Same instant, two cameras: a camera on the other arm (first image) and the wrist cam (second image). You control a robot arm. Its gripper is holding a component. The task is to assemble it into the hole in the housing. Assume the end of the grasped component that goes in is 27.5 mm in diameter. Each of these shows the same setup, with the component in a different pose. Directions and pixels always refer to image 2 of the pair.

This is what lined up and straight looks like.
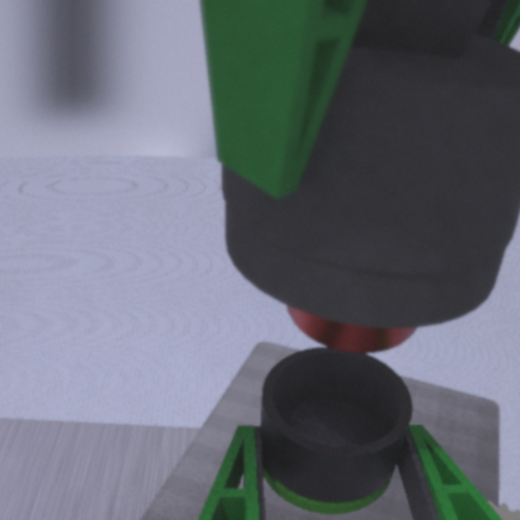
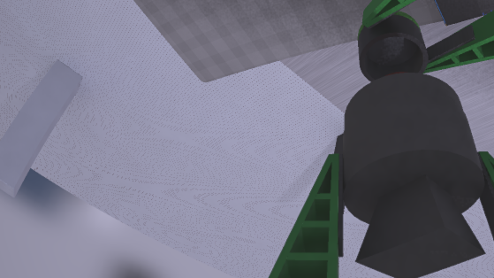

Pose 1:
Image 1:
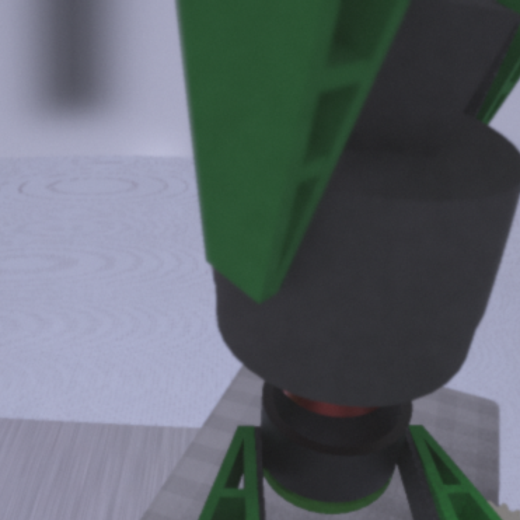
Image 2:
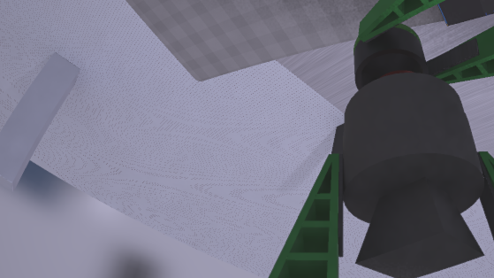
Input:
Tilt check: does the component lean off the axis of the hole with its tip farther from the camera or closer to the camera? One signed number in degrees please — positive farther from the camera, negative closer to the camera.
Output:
0
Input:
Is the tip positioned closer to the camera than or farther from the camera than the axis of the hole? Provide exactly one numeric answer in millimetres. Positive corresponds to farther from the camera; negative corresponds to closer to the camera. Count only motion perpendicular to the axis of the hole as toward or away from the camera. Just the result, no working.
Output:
0.7

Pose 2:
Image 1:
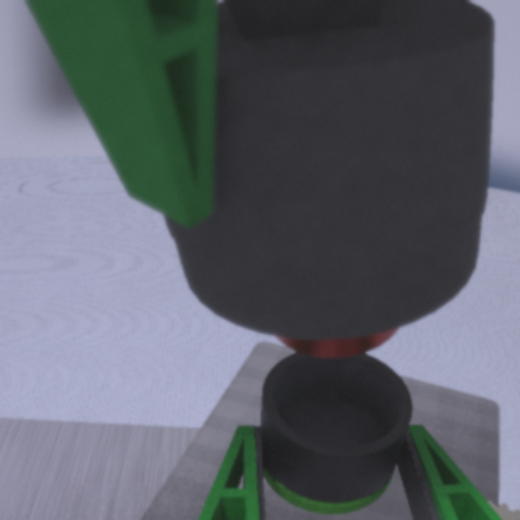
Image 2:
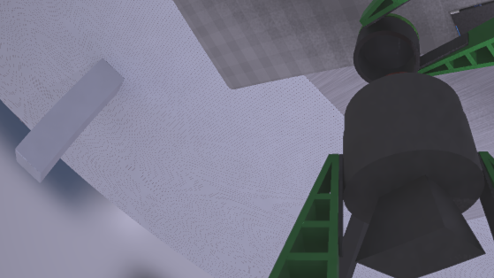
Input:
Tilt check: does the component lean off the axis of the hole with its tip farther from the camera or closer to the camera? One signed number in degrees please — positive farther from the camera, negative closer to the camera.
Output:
-6
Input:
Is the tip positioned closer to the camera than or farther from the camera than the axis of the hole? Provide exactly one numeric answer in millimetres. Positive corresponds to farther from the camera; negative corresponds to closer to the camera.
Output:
-0.3

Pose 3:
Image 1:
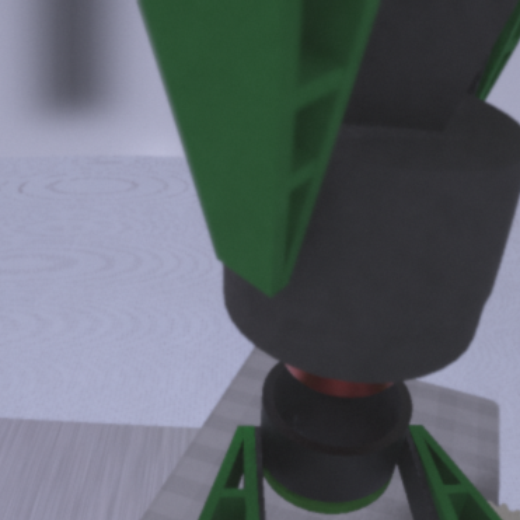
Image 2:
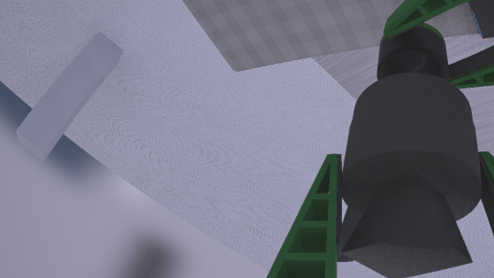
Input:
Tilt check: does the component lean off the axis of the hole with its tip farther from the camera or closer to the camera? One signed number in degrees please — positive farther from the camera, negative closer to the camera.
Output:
0
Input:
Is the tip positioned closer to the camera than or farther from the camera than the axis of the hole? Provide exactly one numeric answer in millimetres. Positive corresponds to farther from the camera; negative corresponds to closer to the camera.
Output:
0.6

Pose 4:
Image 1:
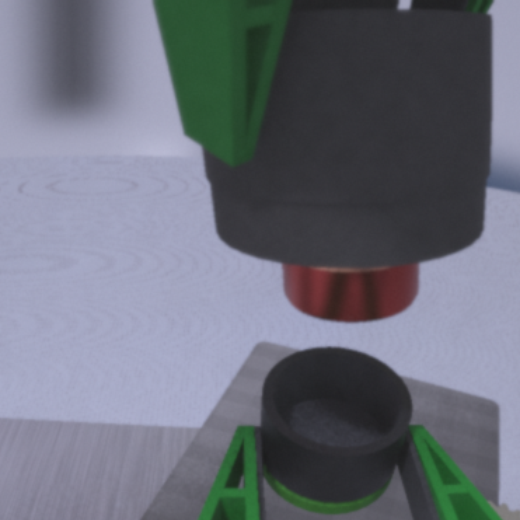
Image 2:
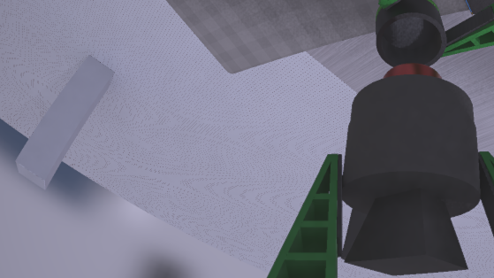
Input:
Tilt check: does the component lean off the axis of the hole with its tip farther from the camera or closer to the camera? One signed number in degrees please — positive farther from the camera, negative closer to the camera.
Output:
-11
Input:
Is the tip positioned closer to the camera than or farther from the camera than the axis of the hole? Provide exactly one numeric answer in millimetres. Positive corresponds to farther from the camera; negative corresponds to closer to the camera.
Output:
1.6
